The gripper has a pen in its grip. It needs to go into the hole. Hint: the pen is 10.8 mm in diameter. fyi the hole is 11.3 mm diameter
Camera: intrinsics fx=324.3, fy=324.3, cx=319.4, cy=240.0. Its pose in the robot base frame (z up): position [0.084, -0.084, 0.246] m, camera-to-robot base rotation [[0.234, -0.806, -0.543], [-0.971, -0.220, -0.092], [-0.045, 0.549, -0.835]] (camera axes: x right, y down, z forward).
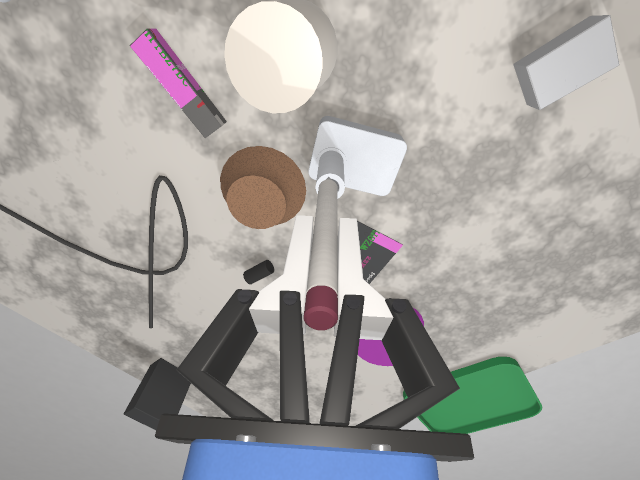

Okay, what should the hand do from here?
Move the pen 1.2 mm right and 7.8 mm farther from the camera. Then guide it straight in.
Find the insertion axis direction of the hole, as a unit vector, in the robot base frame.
[0.00, 0.00, -1.00]
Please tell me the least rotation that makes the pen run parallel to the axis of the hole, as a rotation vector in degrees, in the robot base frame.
[0, 0, 0]
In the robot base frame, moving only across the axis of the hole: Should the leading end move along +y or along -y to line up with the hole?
-y
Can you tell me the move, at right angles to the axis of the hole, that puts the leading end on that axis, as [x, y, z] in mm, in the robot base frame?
[-7.4, -2.8, 0.0]
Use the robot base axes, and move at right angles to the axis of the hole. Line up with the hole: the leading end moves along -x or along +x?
-x
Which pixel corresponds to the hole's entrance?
(330,187)
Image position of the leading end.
(328,177)
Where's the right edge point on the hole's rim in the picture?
(339,187)
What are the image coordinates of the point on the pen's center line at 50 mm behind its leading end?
(326,218)
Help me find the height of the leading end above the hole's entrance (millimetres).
3.0 mm
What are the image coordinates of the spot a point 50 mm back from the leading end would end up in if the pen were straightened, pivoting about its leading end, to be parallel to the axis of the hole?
(326,218)
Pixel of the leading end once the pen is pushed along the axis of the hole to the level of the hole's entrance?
(328,175)
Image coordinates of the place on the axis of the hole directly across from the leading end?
(330,189)
